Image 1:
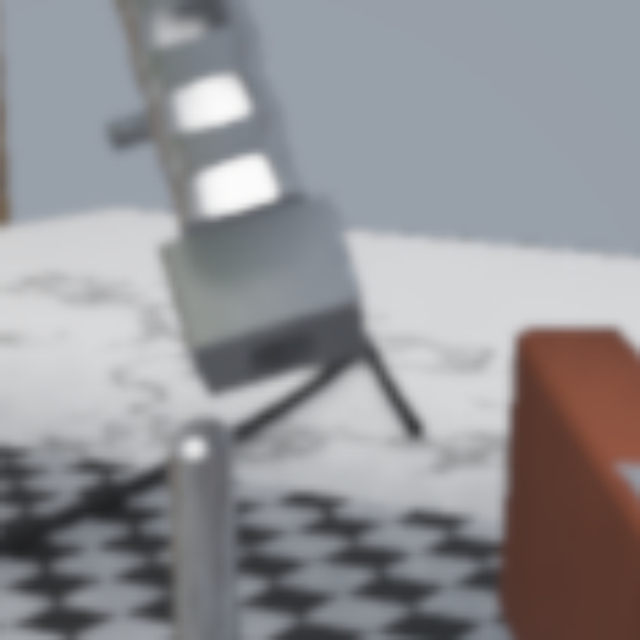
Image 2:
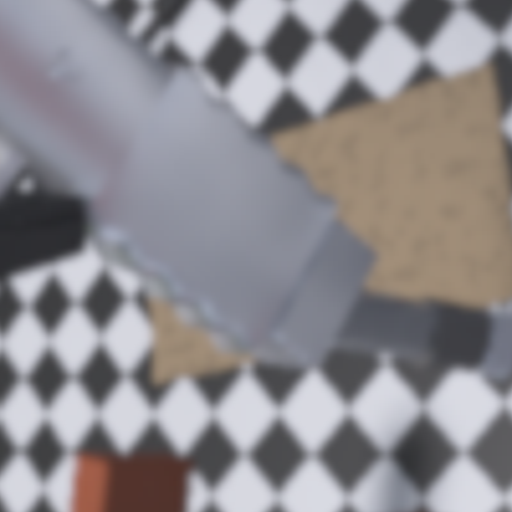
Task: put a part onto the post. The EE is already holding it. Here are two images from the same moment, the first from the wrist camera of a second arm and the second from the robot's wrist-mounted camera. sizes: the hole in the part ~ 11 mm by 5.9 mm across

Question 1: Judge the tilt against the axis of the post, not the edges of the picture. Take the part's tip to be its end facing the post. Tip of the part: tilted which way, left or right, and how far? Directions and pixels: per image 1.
14° to the right
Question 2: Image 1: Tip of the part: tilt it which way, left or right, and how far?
14° to the left
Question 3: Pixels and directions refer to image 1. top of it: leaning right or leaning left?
left
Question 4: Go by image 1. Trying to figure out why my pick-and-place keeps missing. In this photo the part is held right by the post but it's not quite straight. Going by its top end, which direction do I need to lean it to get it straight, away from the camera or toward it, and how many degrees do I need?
Toward the camera, 25°
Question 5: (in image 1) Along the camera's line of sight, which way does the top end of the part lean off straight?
Away from the camera
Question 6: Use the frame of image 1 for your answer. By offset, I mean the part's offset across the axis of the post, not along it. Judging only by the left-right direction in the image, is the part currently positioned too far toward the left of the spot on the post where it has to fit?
No
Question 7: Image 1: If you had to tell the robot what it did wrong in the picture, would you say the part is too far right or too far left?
I'd say it's too far right.
